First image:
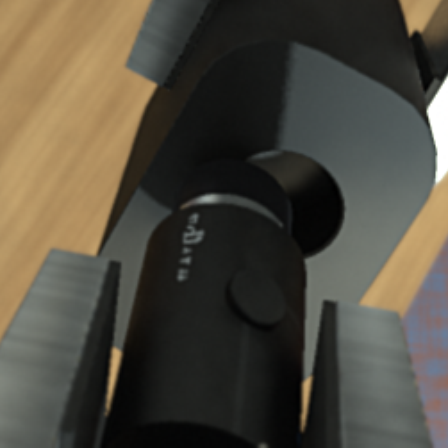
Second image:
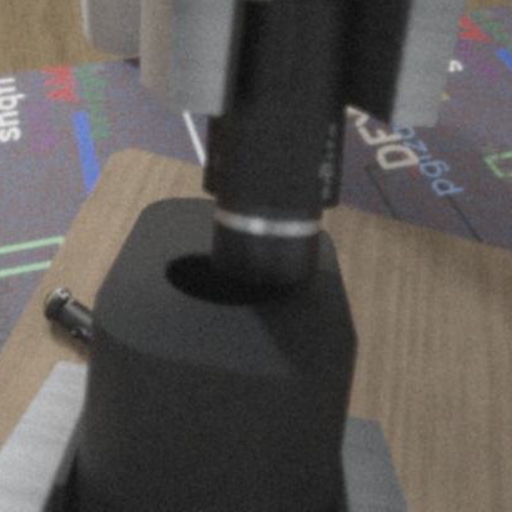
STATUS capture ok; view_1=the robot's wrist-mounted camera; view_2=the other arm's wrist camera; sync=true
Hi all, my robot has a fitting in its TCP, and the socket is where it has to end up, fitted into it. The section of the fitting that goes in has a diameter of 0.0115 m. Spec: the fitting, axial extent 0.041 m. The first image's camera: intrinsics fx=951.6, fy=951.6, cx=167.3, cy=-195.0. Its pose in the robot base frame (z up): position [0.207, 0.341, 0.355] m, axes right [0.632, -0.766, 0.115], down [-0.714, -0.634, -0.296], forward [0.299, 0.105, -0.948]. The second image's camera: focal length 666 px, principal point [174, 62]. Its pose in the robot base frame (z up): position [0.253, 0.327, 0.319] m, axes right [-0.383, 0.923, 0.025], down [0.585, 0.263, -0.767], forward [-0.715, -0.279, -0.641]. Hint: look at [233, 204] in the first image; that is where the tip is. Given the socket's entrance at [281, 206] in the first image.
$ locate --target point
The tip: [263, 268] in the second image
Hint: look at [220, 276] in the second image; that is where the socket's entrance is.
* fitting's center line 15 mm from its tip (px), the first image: [216, 334]
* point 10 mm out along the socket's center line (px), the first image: [279, 275]
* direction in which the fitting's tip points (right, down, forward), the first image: [0.16, -0.33, 0.93]
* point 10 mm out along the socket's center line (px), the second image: [232, 186]
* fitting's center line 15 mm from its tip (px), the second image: [275, 128]
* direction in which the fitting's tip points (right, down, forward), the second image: [-0.08, 1.00, 0.00]
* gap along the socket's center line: 1 mm
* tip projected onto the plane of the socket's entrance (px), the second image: [262, 276]
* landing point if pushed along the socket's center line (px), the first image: [233, 199]
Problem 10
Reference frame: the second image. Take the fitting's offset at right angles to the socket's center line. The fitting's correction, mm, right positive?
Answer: -4 mm
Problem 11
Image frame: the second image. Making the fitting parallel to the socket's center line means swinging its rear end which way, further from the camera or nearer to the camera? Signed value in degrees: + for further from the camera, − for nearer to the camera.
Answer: -8
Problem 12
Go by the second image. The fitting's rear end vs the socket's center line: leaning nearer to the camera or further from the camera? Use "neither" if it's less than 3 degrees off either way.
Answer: further
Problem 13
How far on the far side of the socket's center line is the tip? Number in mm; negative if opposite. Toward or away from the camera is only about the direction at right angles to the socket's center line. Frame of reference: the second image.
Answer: 2
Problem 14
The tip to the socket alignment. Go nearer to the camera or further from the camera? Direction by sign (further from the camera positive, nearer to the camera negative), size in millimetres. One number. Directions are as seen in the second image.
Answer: -2
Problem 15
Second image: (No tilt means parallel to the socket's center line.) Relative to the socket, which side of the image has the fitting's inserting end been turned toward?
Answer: Right
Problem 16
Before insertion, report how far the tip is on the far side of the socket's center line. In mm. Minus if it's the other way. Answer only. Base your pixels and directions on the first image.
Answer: 0
